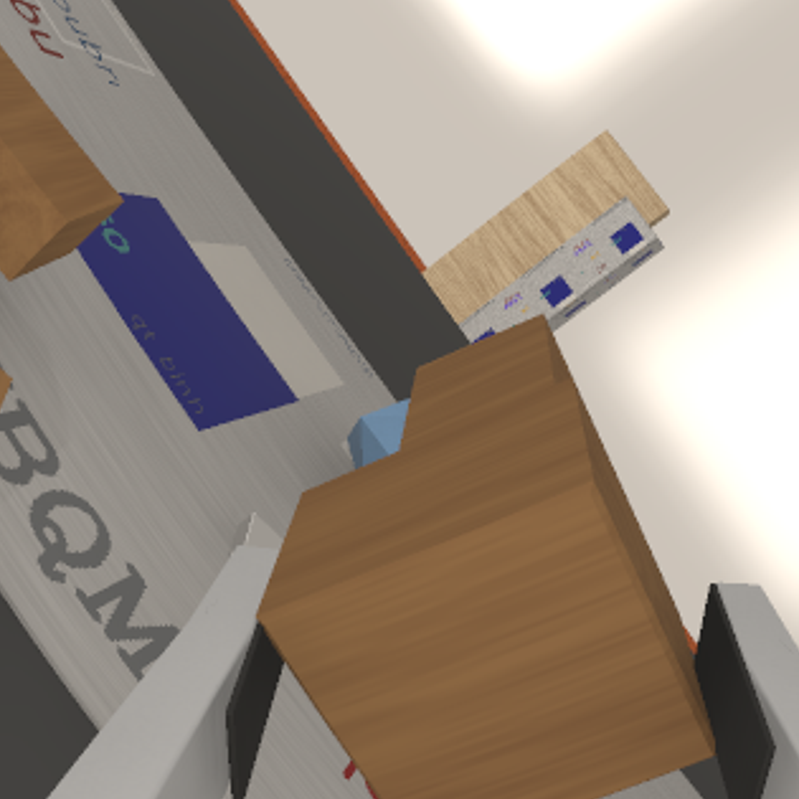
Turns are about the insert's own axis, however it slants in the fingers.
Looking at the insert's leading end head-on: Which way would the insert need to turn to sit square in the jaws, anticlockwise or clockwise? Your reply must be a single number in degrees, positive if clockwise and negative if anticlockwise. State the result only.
-30
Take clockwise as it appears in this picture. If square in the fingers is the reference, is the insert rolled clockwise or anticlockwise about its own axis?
anticlockwise
